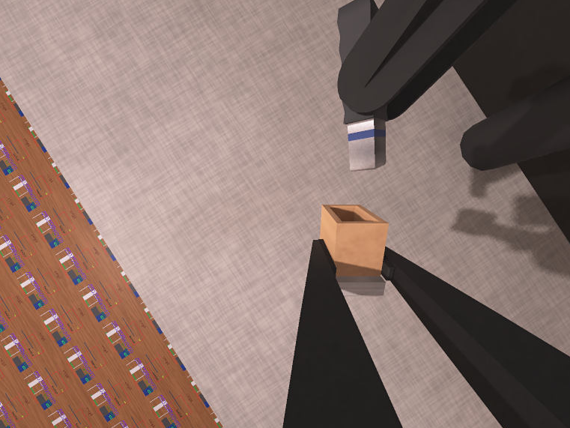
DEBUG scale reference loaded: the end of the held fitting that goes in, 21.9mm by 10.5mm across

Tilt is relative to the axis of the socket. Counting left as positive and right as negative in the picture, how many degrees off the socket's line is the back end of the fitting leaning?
8°
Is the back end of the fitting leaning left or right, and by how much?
Left, 8°
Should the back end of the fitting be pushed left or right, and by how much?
Right, 8°
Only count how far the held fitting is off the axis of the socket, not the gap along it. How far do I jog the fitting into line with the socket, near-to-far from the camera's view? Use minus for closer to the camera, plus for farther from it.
-22.6 mm
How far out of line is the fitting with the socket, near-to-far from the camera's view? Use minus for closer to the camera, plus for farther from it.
+22.6 mm
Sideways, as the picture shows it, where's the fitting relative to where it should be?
Too far right
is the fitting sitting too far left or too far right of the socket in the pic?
too far right
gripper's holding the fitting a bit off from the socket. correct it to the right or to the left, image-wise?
to the left
